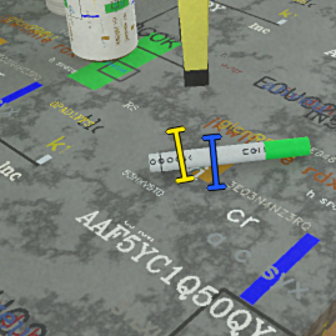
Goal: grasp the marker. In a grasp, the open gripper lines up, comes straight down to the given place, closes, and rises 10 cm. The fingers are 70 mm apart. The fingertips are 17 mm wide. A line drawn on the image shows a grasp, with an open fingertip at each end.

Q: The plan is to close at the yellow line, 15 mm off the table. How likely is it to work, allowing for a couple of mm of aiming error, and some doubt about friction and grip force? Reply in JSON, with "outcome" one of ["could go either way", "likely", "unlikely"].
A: {"outcome": "unlikely"}
